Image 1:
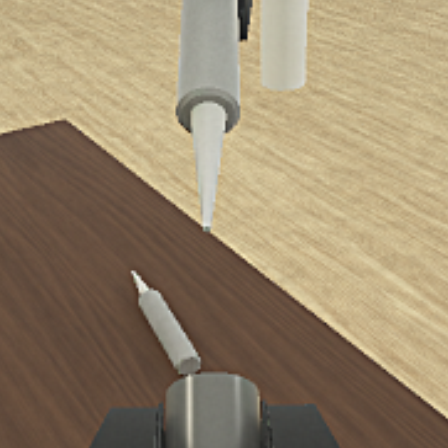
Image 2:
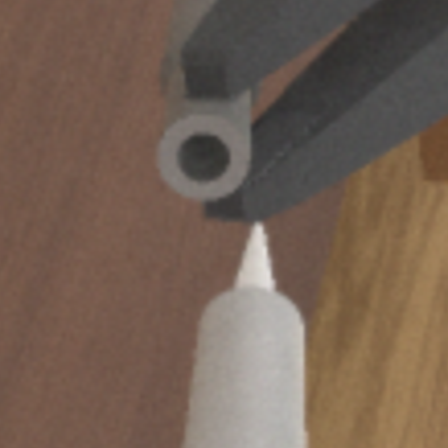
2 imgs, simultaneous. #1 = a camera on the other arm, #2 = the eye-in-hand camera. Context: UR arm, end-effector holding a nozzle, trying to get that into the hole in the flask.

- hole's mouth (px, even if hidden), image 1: (212, 395)
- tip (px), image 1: (206, 229)
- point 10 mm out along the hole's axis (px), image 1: (211, 345)
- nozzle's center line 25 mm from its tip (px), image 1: (208, 136)
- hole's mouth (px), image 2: (203, 158)
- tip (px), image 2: (257, 228)
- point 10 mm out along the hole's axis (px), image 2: (201, 181)
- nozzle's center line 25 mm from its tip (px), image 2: (253, 307)
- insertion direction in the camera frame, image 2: [0.01, -0.45, 0.89]
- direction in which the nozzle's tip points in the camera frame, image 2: [0.04, -0.44, 0.90]
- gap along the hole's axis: 29 mm
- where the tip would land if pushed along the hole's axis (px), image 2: (257, 154)
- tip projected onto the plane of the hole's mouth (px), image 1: (208, 368)
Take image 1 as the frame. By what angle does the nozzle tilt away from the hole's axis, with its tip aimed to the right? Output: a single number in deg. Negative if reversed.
-1.2
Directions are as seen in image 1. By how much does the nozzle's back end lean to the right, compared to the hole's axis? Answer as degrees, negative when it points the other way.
1.2
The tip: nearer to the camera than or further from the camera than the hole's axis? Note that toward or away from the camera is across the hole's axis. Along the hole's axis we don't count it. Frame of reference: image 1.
nearer
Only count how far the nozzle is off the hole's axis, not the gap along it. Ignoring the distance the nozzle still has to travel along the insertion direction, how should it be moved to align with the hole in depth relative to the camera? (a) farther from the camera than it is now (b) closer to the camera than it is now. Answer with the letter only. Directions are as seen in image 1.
a
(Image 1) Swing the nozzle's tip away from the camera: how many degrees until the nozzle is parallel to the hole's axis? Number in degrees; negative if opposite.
1.5
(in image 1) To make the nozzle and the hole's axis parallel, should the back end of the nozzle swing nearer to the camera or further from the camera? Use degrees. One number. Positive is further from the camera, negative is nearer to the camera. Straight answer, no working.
-1.5
